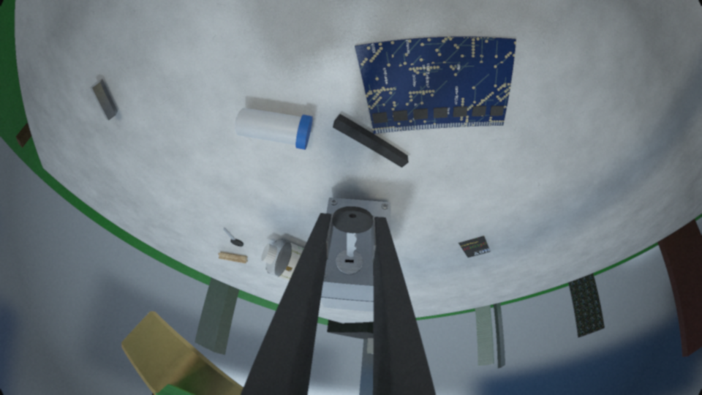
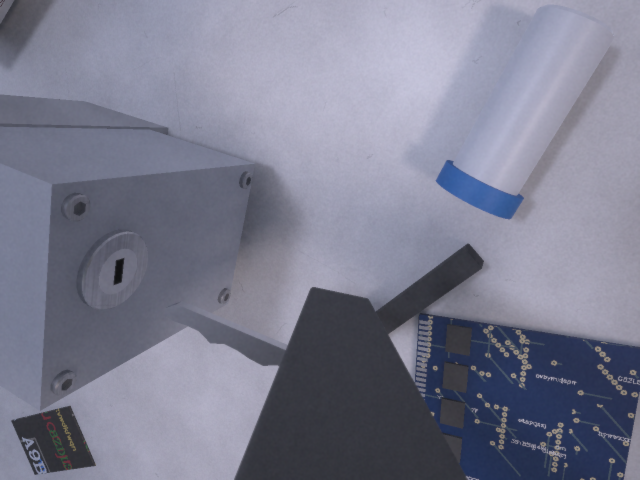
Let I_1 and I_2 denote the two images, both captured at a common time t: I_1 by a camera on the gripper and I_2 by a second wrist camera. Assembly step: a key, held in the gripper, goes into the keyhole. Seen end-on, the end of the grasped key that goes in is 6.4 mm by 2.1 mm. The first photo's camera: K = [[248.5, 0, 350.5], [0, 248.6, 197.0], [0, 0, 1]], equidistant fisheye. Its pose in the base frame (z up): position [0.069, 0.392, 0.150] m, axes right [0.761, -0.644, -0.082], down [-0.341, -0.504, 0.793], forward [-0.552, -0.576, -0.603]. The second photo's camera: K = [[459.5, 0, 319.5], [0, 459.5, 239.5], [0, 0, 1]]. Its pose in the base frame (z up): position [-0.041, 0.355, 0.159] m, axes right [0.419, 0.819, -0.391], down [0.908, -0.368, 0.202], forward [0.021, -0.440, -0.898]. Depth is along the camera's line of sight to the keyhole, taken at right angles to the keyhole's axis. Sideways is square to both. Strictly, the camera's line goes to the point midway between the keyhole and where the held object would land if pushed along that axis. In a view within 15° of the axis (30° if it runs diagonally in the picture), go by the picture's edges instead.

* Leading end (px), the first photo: [351, 255]
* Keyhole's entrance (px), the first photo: [349, 261]
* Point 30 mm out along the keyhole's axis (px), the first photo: [350, 244]
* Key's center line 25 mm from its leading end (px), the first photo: [352, 238]
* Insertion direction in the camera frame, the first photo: [-0.02, 0.60, 0.80]
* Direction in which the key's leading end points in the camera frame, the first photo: [-0.01, 0.63, 0.77]
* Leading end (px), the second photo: [167, 310]
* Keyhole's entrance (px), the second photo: [118, 271]
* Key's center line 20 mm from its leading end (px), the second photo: [240, 341]
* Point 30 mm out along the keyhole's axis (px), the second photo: [215, 316]
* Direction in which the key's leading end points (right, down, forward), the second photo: [-0.91, -0.30, 0.29]
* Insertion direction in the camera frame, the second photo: [-0.89, -0.33, 0.31]
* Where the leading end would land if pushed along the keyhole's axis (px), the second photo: [106, 281]
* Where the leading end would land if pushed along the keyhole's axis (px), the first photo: [350, 265]
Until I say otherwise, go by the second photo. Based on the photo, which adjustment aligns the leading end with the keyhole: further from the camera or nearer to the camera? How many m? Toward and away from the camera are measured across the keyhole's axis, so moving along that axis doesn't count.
0.0022 m further
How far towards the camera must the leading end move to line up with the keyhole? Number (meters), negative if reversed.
-0.0022
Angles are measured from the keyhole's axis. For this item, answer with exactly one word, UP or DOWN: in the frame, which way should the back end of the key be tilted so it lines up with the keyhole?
DOWN
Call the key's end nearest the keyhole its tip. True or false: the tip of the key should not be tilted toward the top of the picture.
False
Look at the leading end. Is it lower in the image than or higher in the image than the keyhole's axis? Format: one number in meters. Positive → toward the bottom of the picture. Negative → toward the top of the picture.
0.0034
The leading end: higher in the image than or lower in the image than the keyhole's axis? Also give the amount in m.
0.0034 m lower
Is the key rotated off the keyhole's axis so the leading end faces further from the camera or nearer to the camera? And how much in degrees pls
1° nearer
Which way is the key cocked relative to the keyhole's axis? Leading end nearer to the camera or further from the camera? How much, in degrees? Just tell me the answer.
1° nearer
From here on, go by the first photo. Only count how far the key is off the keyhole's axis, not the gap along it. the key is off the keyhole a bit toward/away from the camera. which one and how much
toward, 3.8 mm
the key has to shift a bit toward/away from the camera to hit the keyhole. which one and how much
away, 3.8 mm
